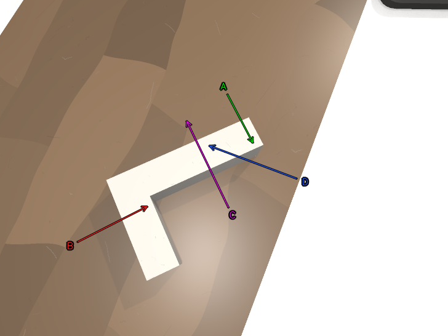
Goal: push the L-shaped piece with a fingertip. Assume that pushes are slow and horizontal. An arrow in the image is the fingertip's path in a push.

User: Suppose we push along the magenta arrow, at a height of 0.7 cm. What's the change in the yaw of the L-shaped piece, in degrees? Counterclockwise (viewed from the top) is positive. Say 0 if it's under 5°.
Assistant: 48

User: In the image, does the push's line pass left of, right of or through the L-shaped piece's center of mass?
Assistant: Right of it

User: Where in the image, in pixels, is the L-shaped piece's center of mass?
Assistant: (176, 188)

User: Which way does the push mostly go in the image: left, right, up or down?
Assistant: up

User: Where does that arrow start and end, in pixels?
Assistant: From (228, 207) to (186, 121)
